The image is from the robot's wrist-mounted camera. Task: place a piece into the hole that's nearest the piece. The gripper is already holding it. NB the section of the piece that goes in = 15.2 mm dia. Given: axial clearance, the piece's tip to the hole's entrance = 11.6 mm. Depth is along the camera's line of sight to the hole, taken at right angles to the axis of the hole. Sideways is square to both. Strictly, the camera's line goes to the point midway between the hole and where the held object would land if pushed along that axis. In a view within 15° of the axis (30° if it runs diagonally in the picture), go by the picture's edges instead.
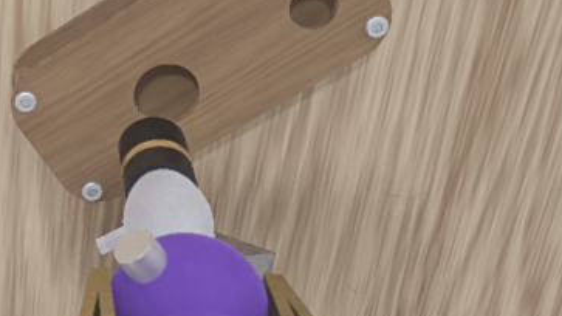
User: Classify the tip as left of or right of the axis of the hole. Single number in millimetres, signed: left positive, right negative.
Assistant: 6.8

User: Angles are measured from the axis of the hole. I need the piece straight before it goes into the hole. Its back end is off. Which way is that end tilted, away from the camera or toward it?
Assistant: Away from the camera.

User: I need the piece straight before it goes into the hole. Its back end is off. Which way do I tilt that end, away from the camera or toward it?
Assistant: Toward the camera.

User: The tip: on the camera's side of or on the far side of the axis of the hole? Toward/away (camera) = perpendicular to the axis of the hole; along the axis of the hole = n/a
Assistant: far side

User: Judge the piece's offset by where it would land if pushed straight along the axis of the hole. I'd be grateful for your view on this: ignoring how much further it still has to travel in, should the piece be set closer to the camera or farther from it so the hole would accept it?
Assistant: closer

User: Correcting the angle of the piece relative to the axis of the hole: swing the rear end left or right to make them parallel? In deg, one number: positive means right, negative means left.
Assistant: 3
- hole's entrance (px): (166, 94)
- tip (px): (151, 143)
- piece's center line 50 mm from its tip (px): (185, 306)
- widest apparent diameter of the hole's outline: 67 px
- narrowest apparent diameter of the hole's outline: 59 px
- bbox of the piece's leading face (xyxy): [119, 116, 183, 168]
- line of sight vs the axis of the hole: 26°
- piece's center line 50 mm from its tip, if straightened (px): (190, 275)
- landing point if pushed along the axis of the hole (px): (144, 121)
